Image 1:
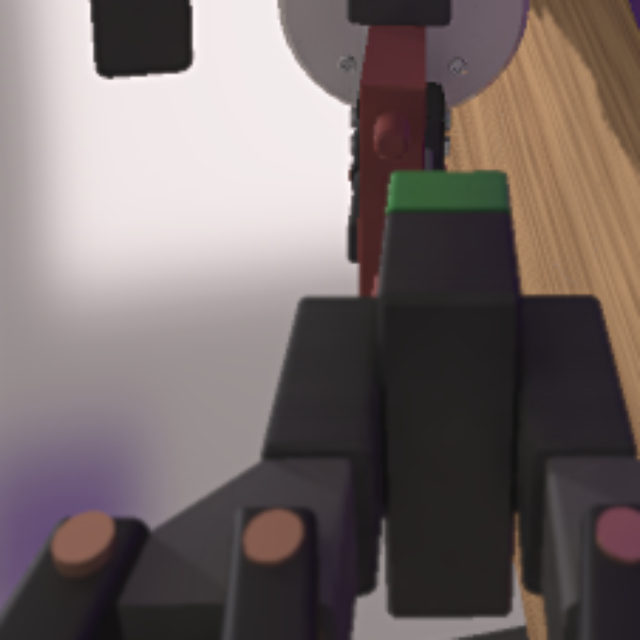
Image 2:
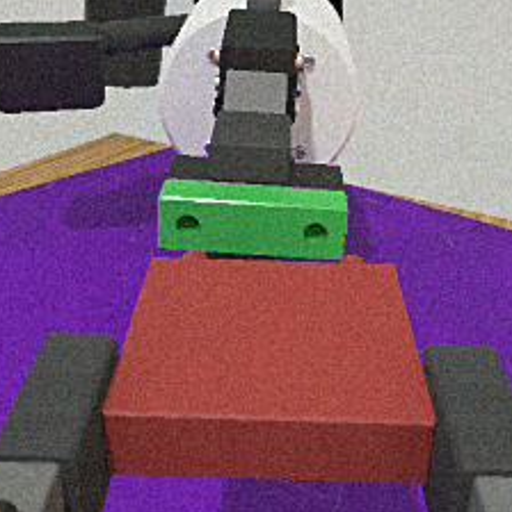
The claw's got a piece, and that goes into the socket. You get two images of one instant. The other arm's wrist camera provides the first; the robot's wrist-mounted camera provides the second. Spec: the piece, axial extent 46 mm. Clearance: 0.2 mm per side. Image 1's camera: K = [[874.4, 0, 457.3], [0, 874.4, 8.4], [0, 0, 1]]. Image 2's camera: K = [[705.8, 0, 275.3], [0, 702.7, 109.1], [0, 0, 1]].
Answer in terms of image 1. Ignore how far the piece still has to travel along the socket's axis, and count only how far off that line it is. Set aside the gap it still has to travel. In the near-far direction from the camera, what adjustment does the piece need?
Move it nearer the camera.
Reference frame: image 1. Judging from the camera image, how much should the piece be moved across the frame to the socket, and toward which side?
9.4 mm toward the right
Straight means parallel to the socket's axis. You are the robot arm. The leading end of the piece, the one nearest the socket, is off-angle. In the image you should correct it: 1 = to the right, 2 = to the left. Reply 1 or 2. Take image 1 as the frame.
2
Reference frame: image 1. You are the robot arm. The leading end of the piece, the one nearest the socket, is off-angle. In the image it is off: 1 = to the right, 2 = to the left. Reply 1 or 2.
1
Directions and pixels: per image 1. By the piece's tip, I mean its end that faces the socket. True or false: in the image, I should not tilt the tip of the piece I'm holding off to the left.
False
